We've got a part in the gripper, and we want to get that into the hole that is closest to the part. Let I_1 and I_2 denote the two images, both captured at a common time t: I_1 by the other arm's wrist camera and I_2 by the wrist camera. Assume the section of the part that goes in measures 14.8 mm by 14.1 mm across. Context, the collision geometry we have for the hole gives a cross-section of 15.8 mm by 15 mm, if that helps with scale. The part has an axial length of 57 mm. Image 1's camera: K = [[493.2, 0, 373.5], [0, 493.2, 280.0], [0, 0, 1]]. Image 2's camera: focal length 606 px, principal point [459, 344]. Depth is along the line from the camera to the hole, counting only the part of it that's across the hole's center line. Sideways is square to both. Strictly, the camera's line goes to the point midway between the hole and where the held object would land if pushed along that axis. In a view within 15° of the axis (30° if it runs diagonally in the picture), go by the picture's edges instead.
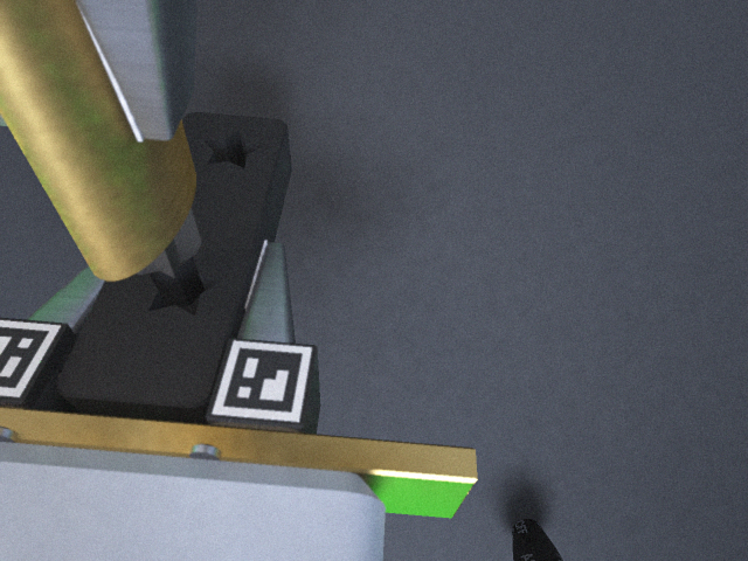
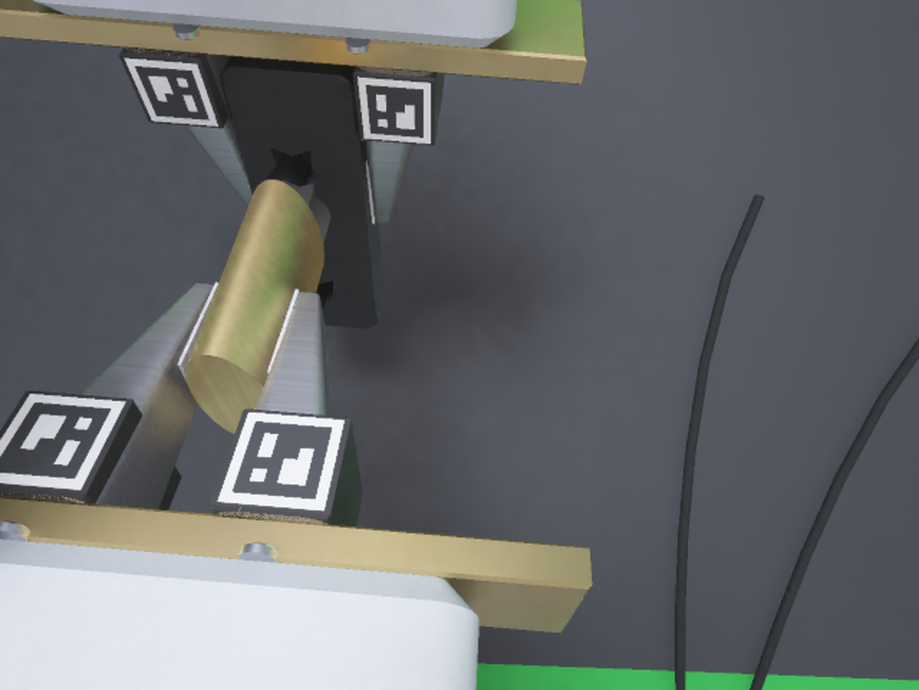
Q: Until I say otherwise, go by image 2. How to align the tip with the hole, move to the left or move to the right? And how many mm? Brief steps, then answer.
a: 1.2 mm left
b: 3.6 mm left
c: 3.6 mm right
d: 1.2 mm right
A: Tip at [302, 197], hole at [294, 172]
Gap along the axis ≈ 5.7 mm
Pushed straight in, it lands at [307, 182]
Its miss has a component of 15.3 px to the right
Scale that way ≈ 4.28 px/mm
Offset = 15.3 / 4.28 = 3.6 mm
=> b
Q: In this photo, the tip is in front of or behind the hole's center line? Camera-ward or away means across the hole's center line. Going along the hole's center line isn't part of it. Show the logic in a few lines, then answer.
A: Image 2: tip at [302, 197], hole at [294, 172]
Image 1: tip at [165, 258], hole at [181, 287]
Let g be the gap along the axis, d the offset away from image 2's camera, and s the offset to the right in image 2
s ≈ 3.6 mm
In image 2 it looks 4.8 mm out along the axis: 0.65 g + 0.76 d - 0.01 s = 4.8
In image 1 it looks -0.5 mm across the axis (right is positive): 0.86 d - 0.5 s = -0.5
Solving: g = 5.7 mm, d = 1.5 mm
=> behind
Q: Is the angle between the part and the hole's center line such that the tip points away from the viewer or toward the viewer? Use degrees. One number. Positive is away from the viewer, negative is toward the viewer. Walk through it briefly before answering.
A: Tip at [302, 197]
50 mm back along its center line: [245, 372]
If it were straight, that would be at [242, 362]
The difference has a component of 8.8 px away from the viewer
At about 2.74 px/mm, that's 8.8 / 2.74 = 3.2 mm
Its tail end leans asin(3.2 / 50) = 4° that way, so its tip points toward the viewer
=> -4
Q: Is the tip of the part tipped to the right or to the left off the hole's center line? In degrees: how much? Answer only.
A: left, 1 deg
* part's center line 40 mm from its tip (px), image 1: [91, 70]
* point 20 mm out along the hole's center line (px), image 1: [151, 222]
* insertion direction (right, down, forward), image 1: [-0.05, 0.58, 0.81]
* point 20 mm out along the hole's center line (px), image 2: [274, 226]
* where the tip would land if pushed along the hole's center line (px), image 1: [173, 275]
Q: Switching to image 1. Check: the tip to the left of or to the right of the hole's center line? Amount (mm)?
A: left, 0.5 mm
